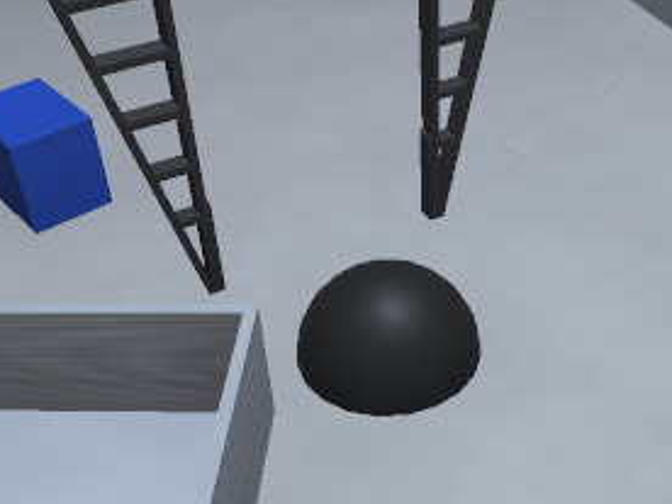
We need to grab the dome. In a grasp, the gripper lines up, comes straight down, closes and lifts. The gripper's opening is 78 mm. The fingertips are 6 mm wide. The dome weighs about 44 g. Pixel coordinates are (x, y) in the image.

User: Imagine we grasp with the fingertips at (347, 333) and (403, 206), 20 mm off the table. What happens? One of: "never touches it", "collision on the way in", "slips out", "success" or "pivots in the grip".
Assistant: collision on the way in
